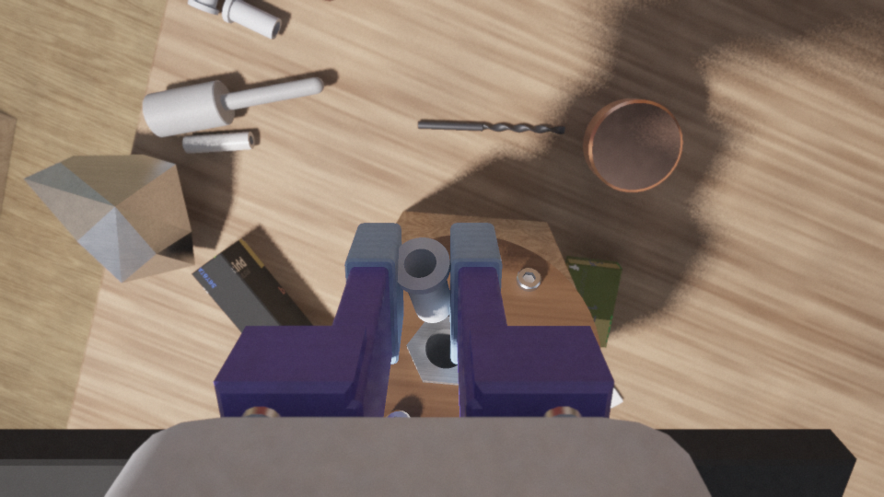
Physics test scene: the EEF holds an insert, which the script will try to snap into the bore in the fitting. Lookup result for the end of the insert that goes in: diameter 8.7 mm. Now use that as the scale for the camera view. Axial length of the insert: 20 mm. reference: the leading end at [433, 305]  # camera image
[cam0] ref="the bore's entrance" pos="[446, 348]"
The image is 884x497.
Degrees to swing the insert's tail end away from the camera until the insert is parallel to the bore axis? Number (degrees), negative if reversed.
0
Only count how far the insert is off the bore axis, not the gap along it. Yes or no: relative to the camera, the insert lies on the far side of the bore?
Yes
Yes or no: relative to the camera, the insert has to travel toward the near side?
Yes
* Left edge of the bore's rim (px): [425, 348]
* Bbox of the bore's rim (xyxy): [425, 329, 466, 368]
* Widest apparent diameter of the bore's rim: 41 px
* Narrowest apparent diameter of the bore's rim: 39 px
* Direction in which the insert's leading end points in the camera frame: [0.12, 0.49, 0.86]
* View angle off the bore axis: 20°
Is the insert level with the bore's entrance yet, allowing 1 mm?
No
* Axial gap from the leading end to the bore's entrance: 8.2 mm
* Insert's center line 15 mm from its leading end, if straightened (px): [432, 274]
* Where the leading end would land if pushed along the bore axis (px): [434, 319]
